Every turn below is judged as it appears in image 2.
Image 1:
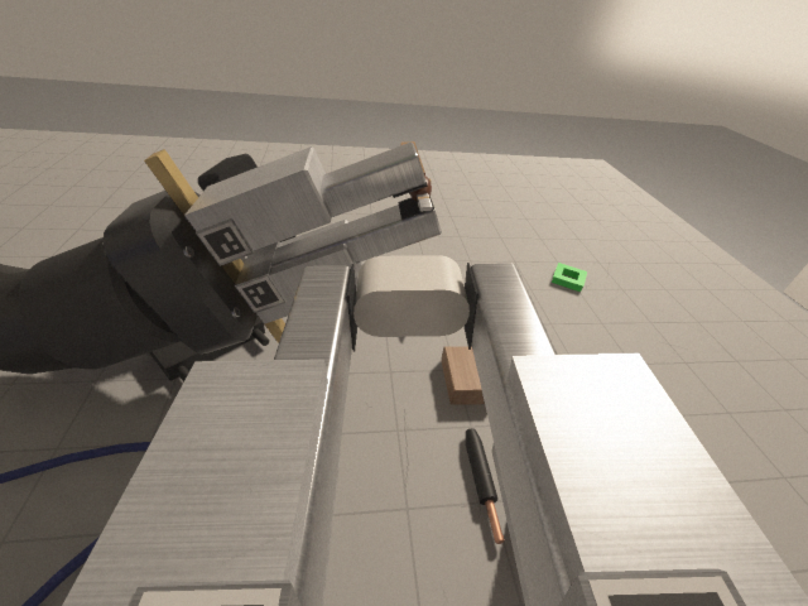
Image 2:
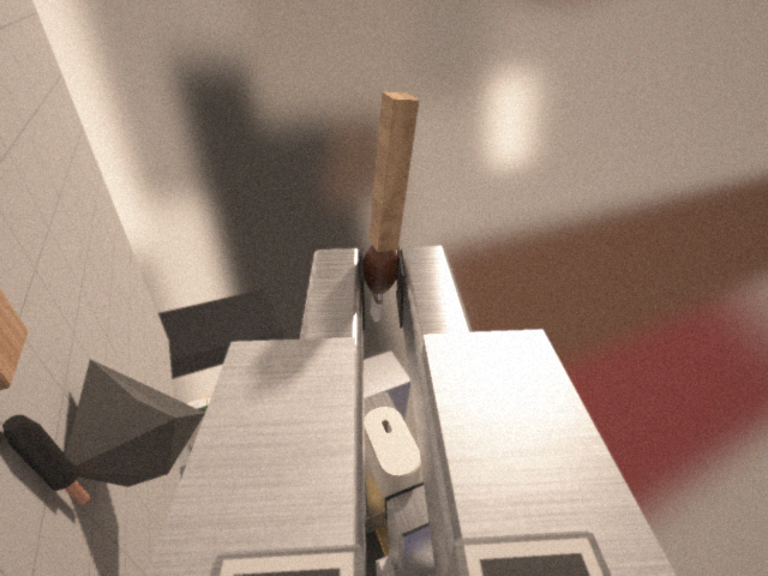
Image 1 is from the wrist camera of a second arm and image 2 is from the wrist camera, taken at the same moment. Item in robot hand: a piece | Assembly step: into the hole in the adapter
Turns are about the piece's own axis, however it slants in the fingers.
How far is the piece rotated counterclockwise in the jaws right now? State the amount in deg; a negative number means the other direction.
16.6
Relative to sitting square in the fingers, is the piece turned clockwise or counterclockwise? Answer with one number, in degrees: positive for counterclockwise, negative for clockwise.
16.6
